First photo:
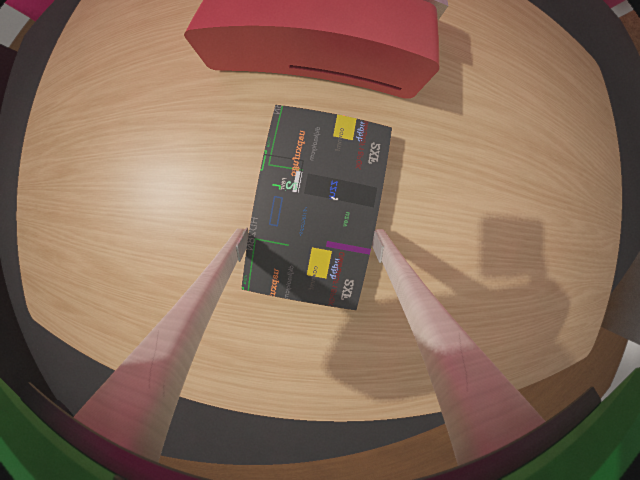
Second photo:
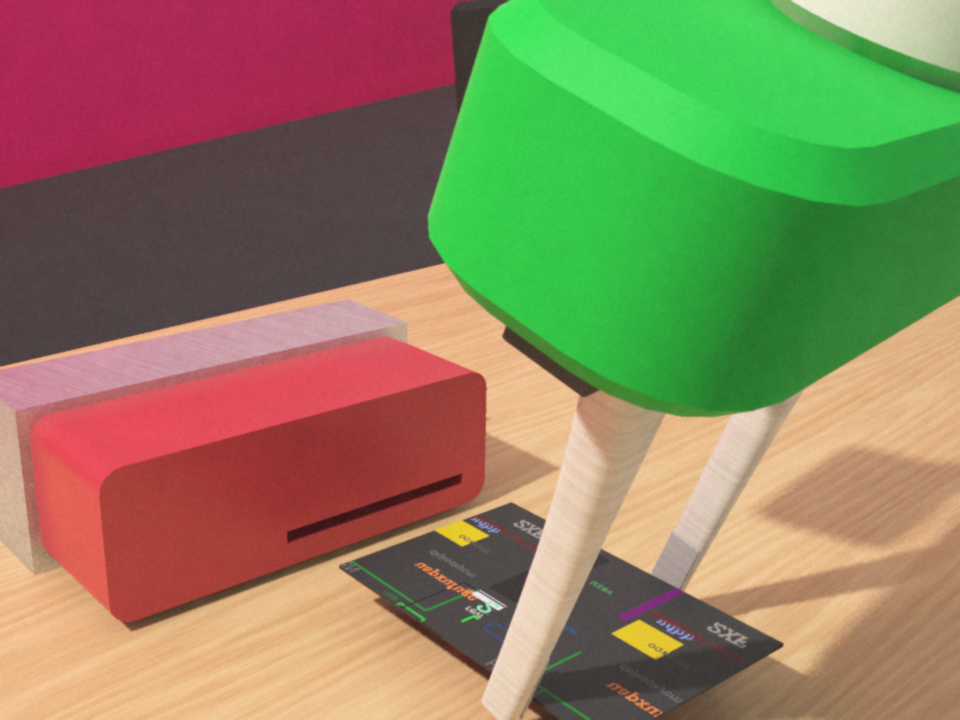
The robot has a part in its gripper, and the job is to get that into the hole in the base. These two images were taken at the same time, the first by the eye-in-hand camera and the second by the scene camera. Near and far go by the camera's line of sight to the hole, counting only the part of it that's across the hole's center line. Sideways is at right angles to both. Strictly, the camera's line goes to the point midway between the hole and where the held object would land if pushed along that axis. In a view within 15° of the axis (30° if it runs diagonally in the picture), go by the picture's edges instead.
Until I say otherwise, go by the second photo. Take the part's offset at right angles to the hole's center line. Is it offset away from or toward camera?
Toward

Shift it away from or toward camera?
Away

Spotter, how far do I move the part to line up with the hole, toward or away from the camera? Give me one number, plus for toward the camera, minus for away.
-3 mm

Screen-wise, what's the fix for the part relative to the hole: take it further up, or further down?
Take it further down on the screen.

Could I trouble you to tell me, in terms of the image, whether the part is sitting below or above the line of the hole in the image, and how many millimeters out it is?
Above, 1 mm
